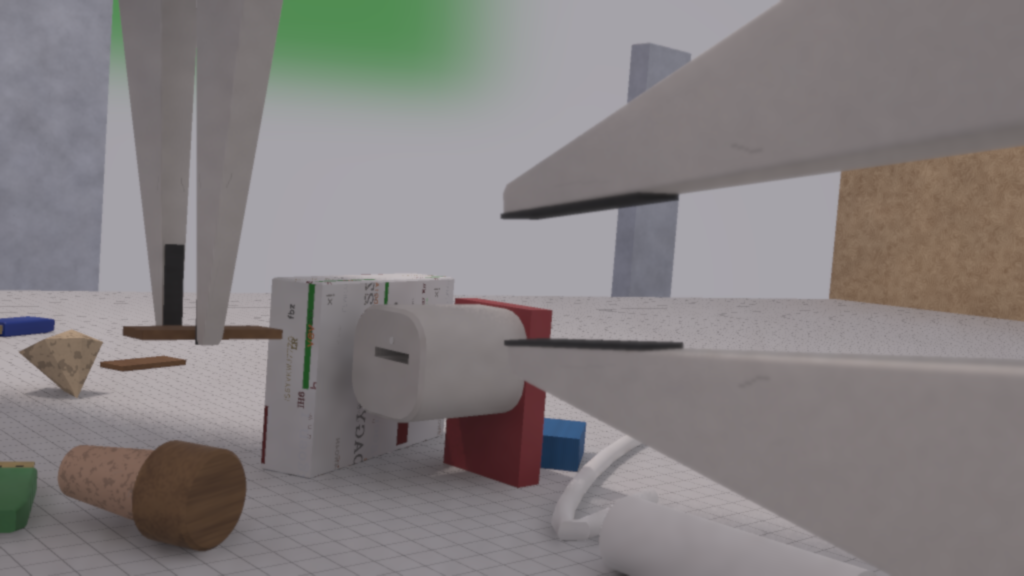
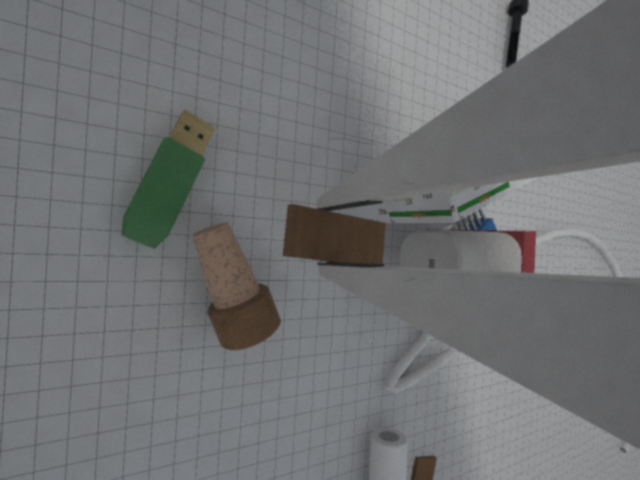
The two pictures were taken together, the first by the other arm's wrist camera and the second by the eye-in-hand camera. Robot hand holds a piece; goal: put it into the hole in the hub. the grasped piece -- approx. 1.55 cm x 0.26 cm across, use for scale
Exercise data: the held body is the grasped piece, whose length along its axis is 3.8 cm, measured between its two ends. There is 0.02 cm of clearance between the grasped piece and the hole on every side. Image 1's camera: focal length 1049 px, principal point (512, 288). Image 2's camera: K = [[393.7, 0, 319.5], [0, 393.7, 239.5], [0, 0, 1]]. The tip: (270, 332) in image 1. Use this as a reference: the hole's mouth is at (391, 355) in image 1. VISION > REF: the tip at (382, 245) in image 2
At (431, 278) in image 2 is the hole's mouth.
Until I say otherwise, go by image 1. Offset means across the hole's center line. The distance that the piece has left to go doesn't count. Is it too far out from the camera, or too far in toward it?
Too far out from the camera, 12 mm.
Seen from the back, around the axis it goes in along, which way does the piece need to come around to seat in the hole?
Clockwise
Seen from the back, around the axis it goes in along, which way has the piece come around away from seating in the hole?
Counterclockwise
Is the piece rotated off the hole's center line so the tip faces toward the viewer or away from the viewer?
toward
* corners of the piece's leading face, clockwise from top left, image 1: (258, 325), (283, 329), (282, 339), (258, 334)
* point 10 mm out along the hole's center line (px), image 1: (363, 356)
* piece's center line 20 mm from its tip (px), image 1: (199, 332)
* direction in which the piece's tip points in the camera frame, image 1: [0.79, 0.02, 0.61]
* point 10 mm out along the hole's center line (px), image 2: (413, 279)
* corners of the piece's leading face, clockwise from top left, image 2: (381, 223), (386, 222), (382, 267), (377, 267)
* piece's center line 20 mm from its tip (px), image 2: (335, 237)
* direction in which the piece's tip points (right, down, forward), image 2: [0.83, 0.13, 0.54]
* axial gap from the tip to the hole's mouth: 32 mm
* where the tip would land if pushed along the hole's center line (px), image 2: (443, 245)
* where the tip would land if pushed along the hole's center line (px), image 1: (364, 330)
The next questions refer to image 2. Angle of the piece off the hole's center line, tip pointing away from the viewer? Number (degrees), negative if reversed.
1
